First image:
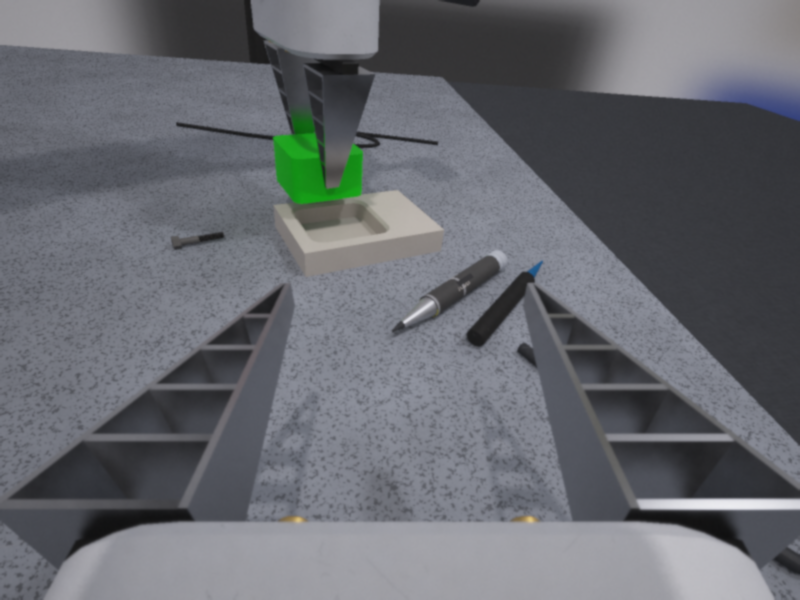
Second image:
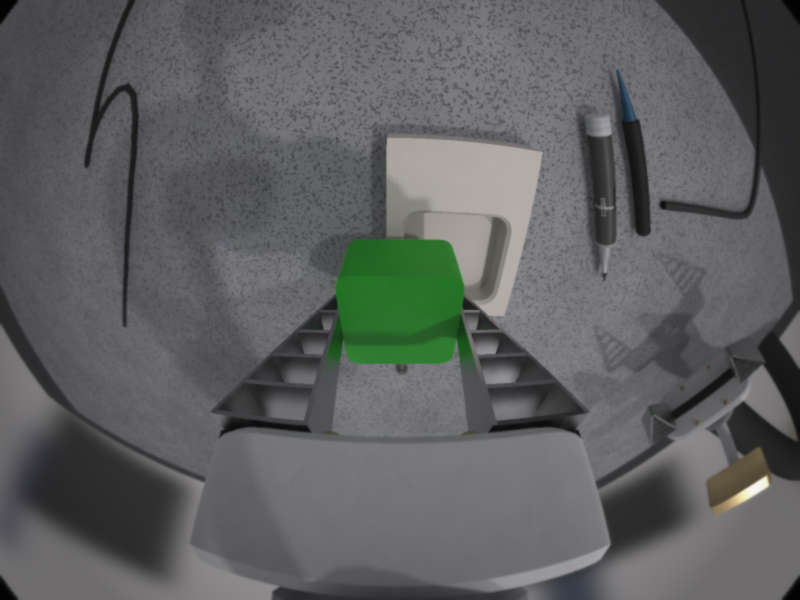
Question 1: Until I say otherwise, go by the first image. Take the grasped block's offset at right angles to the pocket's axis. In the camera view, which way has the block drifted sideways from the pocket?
To the left
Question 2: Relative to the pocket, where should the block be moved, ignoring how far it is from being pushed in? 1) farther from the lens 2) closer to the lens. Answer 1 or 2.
2
